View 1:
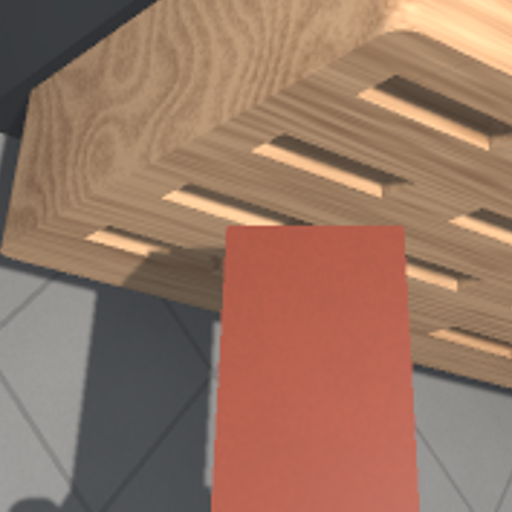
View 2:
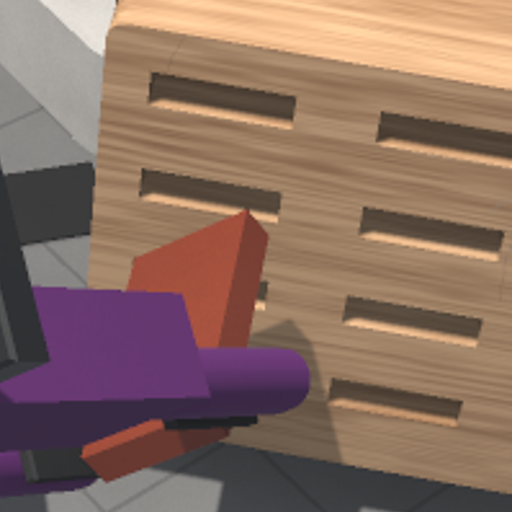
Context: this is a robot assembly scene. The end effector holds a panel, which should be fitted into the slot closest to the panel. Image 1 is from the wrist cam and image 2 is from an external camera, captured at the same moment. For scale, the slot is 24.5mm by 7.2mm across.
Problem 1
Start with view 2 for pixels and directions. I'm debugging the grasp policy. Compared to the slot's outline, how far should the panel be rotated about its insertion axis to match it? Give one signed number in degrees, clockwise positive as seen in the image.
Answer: 41°

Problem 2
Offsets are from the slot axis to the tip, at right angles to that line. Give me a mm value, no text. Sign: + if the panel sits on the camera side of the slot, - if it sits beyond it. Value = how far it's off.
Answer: -4.5

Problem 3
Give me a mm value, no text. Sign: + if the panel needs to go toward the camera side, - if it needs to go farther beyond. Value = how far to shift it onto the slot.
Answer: 4.5
